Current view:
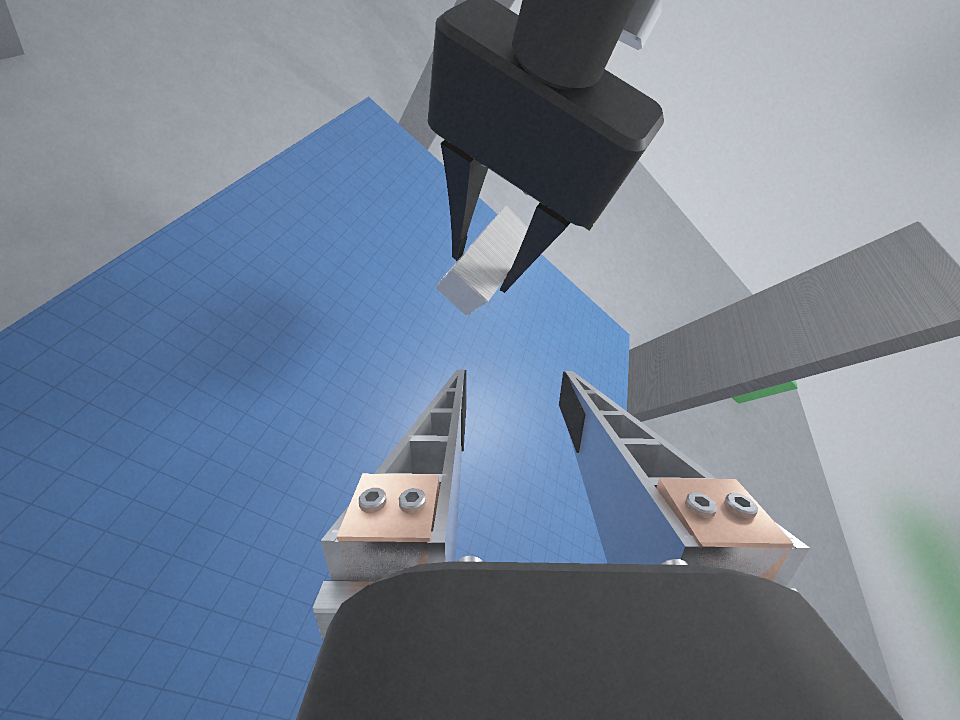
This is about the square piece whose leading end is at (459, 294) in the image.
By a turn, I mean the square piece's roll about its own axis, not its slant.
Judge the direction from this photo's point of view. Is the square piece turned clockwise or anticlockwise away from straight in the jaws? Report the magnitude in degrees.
18° clockwise

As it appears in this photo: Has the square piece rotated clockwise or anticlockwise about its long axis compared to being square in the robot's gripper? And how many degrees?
18° clockwise

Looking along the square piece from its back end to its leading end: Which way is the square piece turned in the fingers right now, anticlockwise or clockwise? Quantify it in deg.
18° anticlockwise

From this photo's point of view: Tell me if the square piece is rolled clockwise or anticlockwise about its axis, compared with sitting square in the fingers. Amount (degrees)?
18° clockwise
